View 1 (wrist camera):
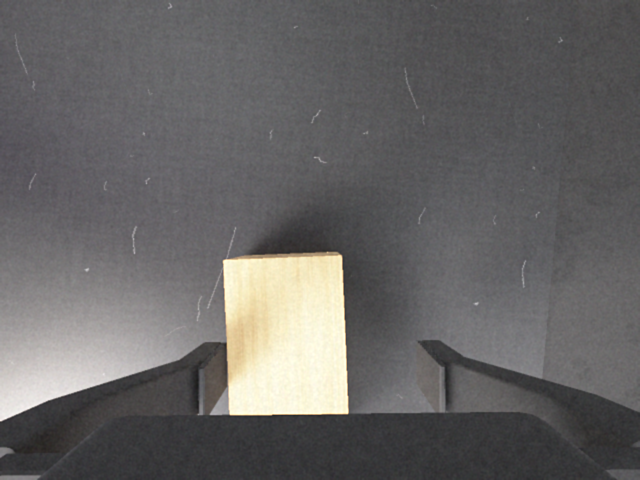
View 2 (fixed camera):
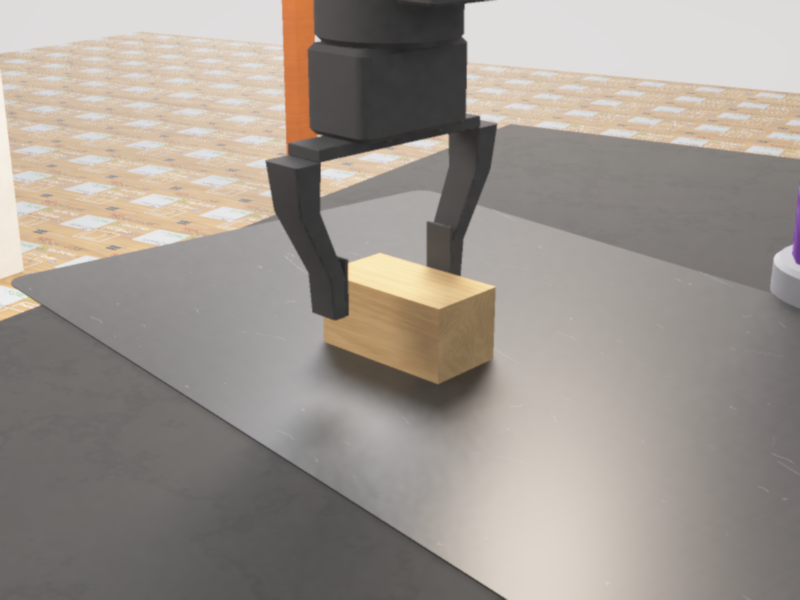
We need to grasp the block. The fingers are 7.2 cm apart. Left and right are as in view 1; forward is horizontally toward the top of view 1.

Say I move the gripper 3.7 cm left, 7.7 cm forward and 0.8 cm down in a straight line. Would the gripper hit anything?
No
